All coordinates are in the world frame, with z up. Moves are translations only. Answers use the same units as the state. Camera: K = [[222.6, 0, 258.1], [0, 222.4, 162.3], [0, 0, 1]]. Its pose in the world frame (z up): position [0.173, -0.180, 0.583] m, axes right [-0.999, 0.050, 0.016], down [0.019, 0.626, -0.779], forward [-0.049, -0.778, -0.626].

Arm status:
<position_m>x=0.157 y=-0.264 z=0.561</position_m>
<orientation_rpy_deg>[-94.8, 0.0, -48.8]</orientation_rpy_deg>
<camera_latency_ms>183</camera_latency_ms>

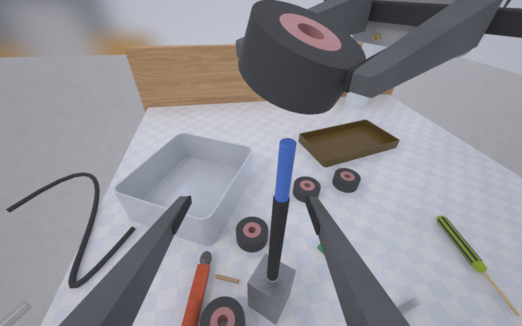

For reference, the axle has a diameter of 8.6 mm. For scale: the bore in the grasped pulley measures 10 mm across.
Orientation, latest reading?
[-94.8, 0.0, -48.8]
